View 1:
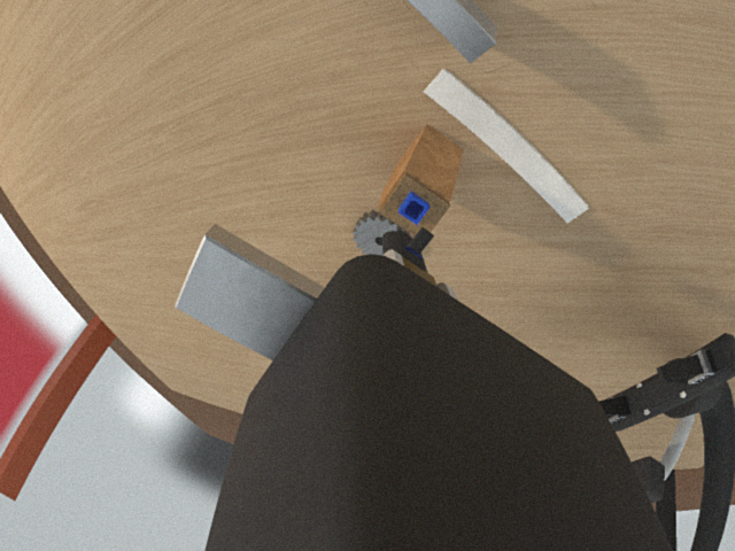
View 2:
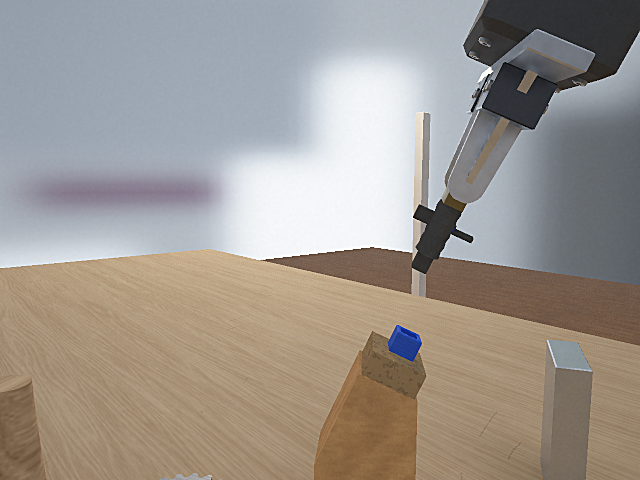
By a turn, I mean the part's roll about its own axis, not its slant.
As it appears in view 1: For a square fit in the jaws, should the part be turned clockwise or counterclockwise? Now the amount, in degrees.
0 deg
